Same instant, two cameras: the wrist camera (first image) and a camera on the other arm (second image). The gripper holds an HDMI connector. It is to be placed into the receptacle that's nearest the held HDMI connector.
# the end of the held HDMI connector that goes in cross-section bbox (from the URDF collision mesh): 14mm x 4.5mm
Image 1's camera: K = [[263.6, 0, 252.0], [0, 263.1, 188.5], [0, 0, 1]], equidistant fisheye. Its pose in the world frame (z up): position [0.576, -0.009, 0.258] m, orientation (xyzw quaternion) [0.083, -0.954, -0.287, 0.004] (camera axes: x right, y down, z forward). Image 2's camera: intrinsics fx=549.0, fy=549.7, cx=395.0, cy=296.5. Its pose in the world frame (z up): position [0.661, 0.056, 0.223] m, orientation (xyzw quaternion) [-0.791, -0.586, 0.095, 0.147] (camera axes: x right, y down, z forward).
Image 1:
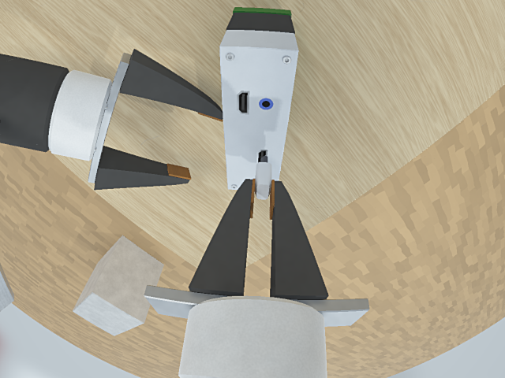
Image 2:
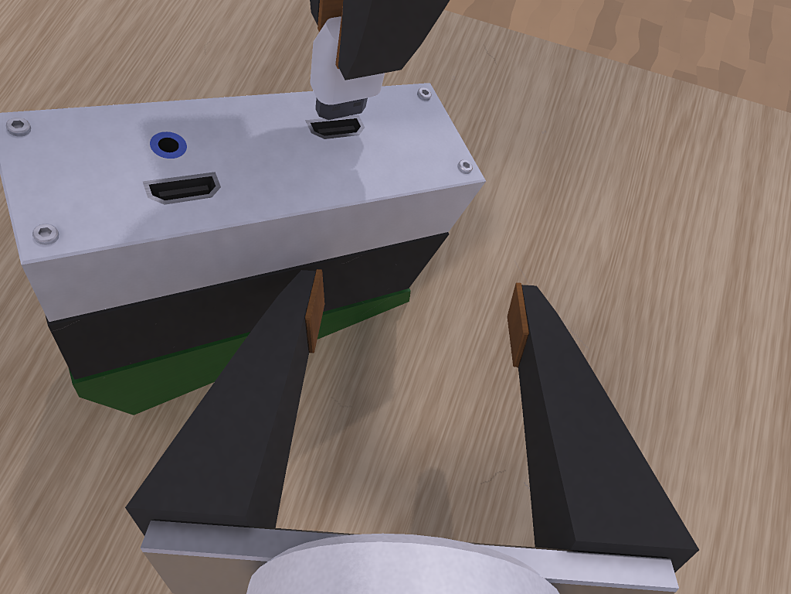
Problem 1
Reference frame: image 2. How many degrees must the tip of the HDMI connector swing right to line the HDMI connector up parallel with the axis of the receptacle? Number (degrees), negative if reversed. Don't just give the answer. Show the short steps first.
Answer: Tip at x=342, y=111
10 mm back along its center line: x=346, y=84
If it were straight, that would be at x=351, y=83
The difference has a component of 4.6 px left
At about 3.92 px/mm, that's 4.6 / 3.92 = 1.2 mm
Its rear end leans asin(1.2 / 10) = 7° that way, so its tip points right
Final answer: -7
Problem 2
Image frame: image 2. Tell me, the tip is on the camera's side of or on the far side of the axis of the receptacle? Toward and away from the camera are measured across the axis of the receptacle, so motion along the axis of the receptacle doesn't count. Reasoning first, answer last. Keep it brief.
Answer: Image 2: tip at x=342, y=111, receptacle at x=337, y=127
Image 1: tip at x=263, y=163, receptacle at x=261, y=158
Let g be the gap along the axis, d the offset away from image 2's camera, and s the offset to the right in image 2
s ≈ -0.2 mm
In image 2 it looks 4.5 mm out along the axis: 0.72 g + 0.69 d = 4.5
In image 1 it looks 1.6 mm across the axis (right is positive): 0.79 d - 0.61 s = 1.6
Solving: g = 4.5 mm, d = 1.9 mm
Final answer: far side
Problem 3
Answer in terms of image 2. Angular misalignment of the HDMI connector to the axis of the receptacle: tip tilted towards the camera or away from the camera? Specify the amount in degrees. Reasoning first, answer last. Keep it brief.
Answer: Tip at x=342, y=111
10 mm back along its center line: x=346, y=84
If it were straight, that would be at x=351, y=83
The difference has a component of 2.5 px towards the camera
At about 2.57 px/mm, that's 2.5 / 2.57 = 1.0 mm
Its rear end leans asin(1.0 / 10) = 6° that way, so its tip points away from the camera
Final answer: 6 deg away
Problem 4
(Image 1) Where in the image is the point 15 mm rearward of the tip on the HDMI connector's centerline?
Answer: x=263, y=178
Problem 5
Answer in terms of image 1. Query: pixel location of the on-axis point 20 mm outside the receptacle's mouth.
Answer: x=260, y=180
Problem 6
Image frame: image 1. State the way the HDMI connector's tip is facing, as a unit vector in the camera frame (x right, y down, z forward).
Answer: [0.06, -0.69, 0.72]
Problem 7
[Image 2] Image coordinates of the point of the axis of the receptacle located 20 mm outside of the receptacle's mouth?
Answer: x=356, y=71
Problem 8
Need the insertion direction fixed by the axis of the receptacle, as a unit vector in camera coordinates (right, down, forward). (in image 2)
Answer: [-0.33, 0.45, 0.83]
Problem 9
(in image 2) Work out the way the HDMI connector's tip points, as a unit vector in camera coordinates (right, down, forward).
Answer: [-0.20, 0.40, 0.90]
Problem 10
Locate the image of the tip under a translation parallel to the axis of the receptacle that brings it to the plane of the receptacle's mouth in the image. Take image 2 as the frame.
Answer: x=338, y=122
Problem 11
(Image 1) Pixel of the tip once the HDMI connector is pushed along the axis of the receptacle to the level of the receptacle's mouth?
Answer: x=264, y=159
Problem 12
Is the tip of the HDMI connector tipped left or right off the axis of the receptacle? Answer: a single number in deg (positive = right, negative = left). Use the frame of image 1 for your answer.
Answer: 0
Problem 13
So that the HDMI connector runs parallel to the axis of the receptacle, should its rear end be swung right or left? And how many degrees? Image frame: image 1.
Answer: 0 deg
